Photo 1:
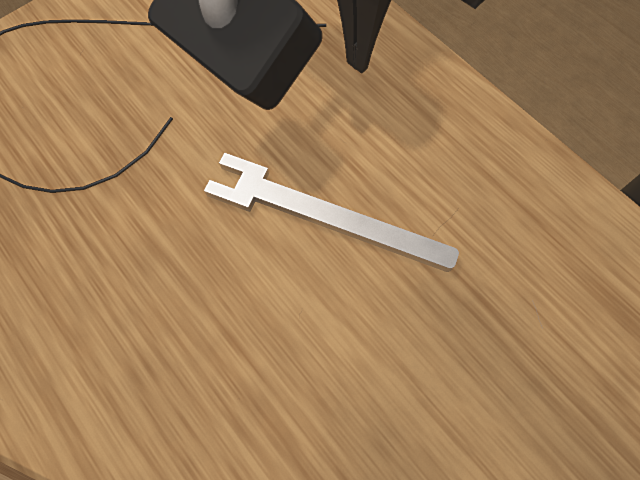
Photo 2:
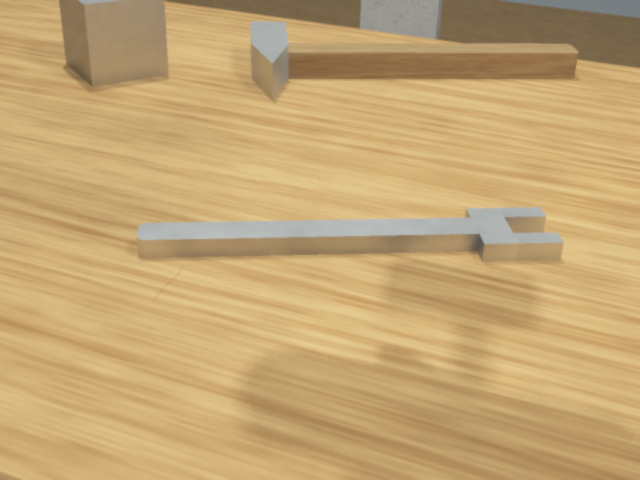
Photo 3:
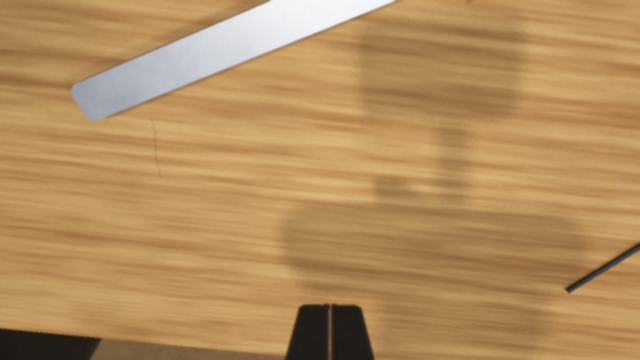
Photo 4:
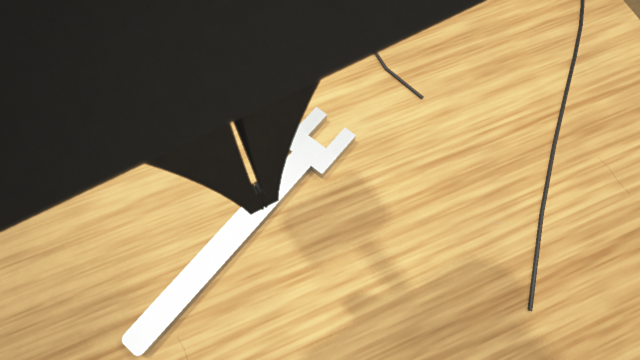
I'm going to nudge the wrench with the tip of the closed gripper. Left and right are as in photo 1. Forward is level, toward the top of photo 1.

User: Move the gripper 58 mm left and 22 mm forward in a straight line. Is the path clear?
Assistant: Yes
